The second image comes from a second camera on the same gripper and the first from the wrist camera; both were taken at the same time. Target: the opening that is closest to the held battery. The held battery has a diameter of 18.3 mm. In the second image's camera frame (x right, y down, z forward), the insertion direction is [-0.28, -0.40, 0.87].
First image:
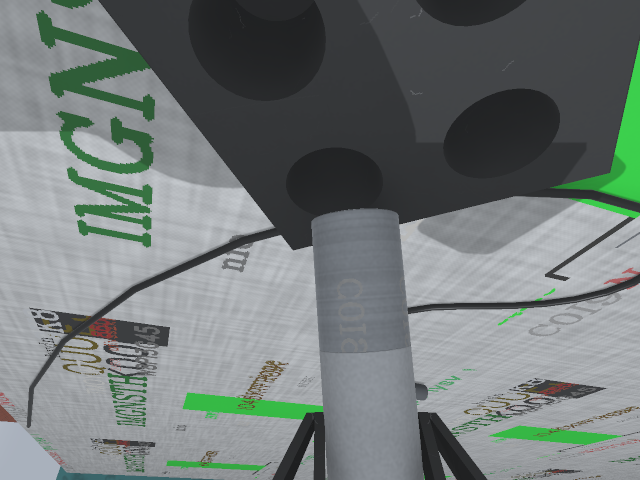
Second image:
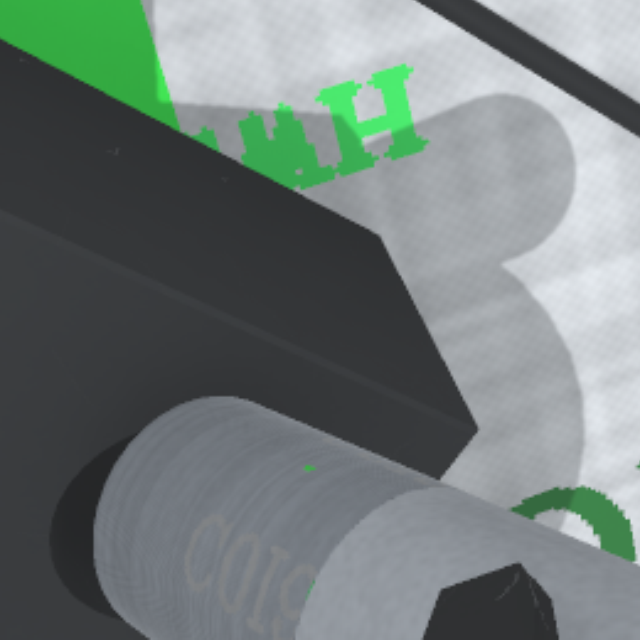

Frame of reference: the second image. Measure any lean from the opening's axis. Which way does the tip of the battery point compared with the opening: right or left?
Left

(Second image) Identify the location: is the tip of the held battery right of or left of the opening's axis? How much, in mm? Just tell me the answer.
Right, 1.8 mm

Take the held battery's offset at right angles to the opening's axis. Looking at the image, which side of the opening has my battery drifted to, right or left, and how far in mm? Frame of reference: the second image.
Right, 1.8 mm

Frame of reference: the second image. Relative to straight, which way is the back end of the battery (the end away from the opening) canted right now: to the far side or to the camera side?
Camera side

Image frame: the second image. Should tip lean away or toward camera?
toward

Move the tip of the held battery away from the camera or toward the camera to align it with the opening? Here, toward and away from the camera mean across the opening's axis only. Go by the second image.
Away
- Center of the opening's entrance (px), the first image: [334, 185]
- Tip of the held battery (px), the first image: [354, 217]
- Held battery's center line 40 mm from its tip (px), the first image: [370, 416]
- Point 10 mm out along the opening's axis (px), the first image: [335, 221]
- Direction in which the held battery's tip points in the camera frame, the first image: [-0.07, -0.99, 0.15]
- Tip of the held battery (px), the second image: [201, 515]
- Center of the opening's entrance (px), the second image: [179, 525]
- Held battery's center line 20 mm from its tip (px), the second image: [353, 601]
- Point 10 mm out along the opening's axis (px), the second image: [198, 616]
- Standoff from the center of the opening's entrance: 5.6 mm
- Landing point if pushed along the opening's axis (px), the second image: [190, 467]
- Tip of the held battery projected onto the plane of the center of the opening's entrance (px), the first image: [353, 198]
